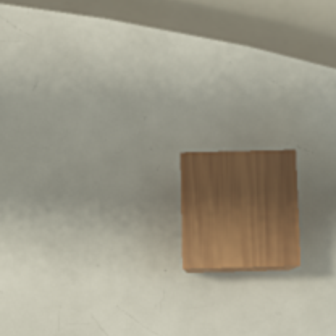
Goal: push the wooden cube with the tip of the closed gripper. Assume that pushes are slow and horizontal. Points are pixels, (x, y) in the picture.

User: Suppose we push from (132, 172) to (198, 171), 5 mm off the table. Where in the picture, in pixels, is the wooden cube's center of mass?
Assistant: (238, 215)

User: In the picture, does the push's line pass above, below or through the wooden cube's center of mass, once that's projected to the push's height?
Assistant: Above it

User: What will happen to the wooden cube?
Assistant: It slides, and turns clockwise by about 10° (seen from above).
